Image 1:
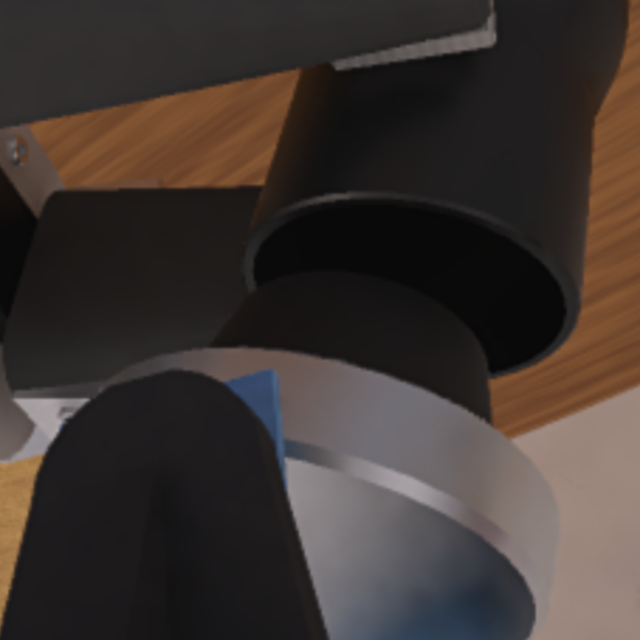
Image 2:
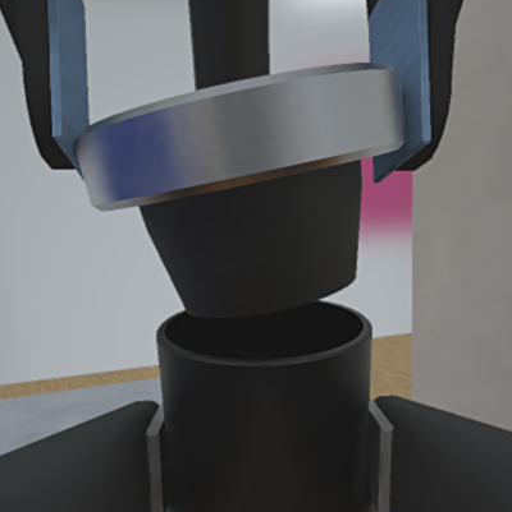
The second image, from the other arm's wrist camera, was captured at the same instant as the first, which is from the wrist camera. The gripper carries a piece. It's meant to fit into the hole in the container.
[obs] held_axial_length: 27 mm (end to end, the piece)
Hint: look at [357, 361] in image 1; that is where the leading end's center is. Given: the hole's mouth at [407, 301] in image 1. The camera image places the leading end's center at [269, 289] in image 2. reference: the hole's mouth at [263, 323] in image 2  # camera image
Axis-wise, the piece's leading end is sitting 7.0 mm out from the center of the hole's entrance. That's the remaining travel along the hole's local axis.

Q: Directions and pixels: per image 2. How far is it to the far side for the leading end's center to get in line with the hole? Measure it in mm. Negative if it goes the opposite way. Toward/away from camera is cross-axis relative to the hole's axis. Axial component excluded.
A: 4

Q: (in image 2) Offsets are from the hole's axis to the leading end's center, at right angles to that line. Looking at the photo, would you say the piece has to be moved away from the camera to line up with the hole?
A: Yes

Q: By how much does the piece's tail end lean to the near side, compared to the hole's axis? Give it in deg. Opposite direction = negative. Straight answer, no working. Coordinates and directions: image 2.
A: -1

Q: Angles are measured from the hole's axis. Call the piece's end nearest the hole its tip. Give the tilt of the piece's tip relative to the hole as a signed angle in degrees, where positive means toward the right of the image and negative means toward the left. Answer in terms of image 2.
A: +10°

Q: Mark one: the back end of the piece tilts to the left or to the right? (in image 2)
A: left
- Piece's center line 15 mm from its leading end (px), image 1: [321, 478]
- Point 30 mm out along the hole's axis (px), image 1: [346, 567]
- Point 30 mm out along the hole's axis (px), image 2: [257, 133]
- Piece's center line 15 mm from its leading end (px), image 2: [250, 192]
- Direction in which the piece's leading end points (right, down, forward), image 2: [0.20, 0.93, 0.31]
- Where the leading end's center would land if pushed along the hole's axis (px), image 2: [270, 331]
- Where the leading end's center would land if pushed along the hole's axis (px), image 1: [370, 305]

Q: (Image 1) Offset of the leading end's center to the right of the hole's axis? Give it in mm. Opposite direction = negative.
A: -4

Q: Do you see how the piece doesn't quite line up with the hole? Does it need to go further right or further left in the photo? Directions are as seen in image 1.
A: It needs to go further right.
